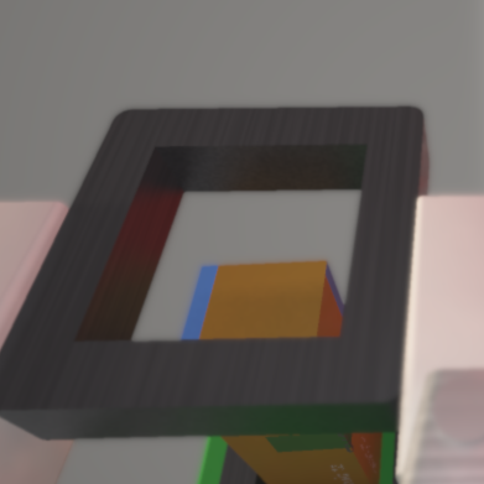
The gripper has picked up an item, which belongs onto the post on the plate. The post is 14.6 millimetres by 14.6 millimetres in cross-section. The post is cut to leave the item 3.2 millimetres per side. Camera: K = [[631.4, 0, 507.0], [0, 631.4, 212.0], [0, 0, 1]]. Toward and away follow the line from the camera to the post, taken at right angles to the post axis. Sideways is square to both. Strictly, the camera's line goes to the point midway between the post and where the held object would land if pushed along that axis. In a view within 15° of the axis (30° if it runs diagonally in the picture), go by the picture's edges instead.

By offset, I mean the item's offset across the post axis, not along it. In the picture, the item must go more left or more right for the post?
More left

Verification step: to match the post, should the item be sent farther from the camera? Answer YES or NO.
YES

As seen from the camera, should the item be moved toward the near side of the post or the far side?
far

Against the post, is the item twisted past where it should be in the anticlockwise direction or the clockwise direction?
clockwise

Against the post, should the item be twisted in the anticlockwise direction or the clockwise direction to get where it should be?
anticlockwise

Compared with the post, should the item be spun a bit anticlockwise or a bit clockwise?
anticlockwise
